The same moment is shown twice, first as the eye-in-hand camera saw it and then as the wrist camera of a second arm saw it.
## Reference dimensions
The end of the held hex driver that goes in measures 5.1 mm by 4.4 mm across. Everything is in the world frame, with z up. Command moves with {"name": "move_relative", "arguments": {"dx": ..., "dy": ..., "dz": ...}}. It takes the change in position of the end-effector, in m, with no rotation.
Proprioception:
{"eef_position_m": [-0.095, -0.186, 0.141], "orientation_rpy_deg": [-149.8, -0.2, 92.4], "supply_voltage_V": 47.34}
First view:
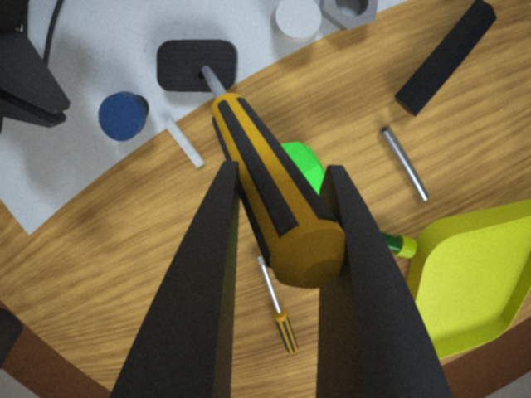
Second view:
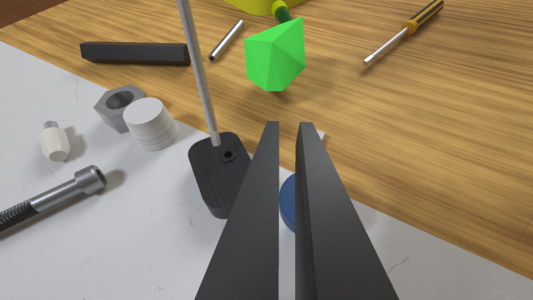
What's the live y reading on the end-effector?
-0.186 m

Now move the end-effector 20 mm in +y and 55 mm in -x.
{"name": "move_relative", "arguments": {"dx": -0.055, "dy": 0.020, "dz": 0.000}}
